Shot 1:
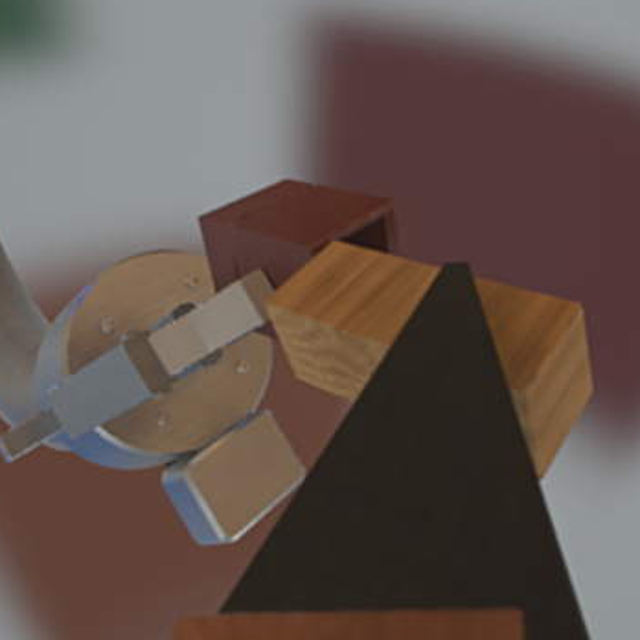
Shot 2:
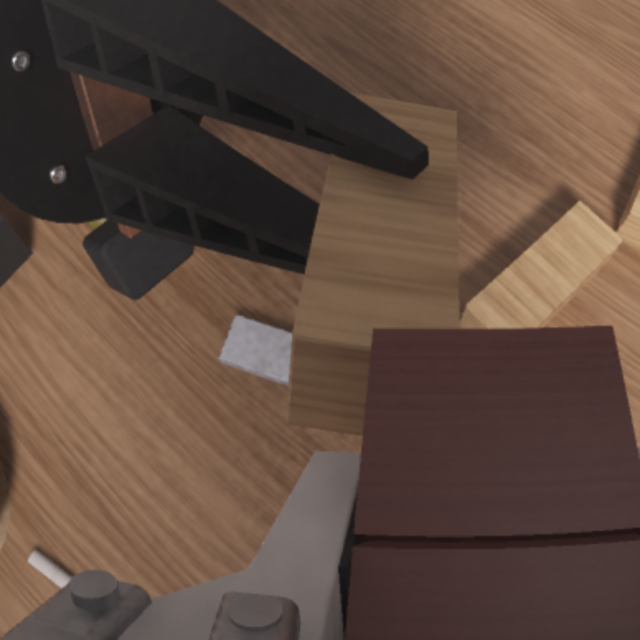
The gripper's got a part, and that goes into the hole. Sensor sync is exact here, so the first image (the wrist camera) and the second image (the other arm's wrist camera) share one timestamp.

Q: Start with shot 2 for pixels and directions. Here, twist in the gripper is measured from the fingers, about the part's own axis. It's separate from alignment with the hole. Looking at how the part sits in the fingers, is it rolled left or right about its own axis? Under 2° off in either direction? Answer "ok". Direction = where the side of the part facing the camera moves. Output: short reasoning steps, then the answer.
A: Across its tip, its midline runs from (291, 385) to (439, 406)
Square in the fingers, that would run from (292, 394) to (441, 398)
So it's rolled about 12° right
Final answer: Right

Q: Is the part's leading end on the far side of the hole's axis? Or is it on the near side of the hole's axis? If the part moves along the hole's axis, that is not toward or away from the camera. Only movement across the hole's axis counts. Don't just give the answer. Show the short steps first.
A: Shot 2: tip at (365, 397), hole at (489, 395)
Shot 1: tip at (313, 307), hole at (364, 278)
Let g be the gap along the axis, d the offset away from shot 2's camera, and s the offset to the right in shot 2
s ≈ -18.0 mm
In shot 2 it looks 0.2 mm out along the axis: 0.82 g - 0.57 d - 0.06 s = 0.2
In shot 1 it looks 9.9 mm across the axis (down is positive): -0.78 d - 0.62 s = 9.9
Solving: g = 0.0 mm, d = 1.6 mm
Final answer: Far side

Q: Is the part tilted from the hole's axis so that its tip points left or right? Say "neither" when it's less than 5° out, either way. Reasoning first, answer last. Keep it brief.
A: Tip at (365, 397)
50 mm back along its center line: (387, 187)
If it were straight, that would be at (387, 187)
The difference has a component of 0.0 px right
At about 5.04 px/mm, that's 0.0 / 5.04 = 0.0 mm
Its rear end leans asin(0.0 / 50) = 0° that way
Final answer: neither

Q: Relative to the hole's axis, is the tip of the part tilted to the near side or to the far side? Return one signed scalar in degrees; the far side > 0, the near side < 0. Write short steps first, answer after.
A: Tip at (365, 397)
50 mm back along its center line: (387, 187)
If it were straight, that would be at (387, 187)
The difference has a component of 0.0 px to the far side
At about 3.97 px/mm, that's 0.0 / 3.97 = 0.0 mm
Its rear end leans asin(0.0 / 50) = 0° that way
Final answer: 0

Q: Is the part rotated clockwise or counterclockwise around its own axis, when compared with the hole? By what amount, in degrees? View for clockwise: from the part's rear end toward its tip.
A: Counterclockwise, 12°

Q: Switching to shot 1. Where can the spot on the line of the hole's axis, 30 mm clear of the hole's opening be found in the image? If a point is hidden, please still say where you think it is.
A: (462, 306)

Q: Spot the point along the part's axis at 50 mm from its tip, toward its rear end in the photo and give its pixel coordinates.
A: (495, 369)

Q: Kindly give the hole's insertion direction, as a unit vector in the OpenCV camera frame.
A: [-0.82, -0.15, 0.56]

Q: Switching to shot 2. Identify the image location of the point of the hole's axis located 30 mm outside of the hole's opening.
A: (482, 254)

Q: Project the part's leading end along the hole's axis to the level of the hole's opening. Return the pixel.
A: (365, 398)

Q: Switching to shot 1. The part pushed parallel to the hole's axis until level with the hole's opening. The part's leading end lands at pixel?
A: (313, 307)

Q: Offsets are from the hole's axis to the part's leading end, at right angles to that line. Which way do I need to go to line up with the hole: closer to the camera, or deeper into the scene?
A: Deeper into the scene.

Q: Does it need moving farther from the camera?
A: Yes.

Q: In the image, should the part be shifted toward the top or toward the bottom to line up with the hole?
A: Toward the top

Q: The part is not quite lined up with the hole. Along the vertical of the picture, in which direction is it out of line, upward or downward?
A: Downward
